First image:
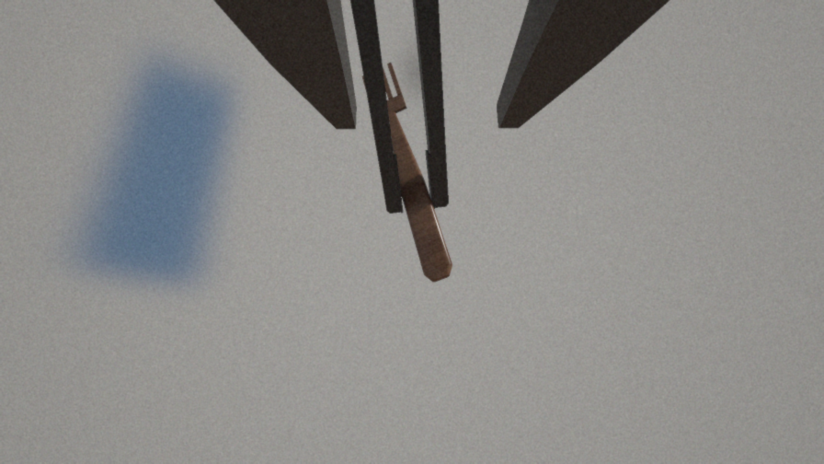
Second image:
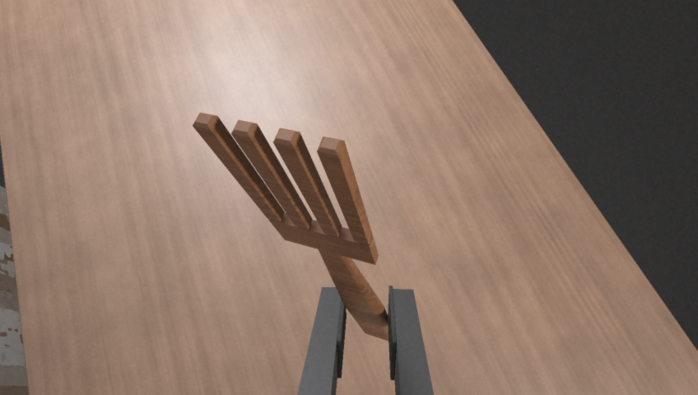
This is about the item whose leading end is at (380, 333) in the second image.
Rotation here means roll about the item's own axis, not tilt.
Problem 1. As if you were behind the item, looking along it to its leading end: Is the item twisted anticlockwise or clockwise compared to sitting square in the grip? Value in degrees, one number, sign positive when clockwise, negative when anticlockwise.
+17
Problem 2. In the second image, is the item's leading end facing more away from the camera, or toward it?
Away
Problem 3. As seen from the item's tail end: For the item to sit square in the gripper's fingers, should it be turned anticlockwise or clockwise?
Anticlockwise
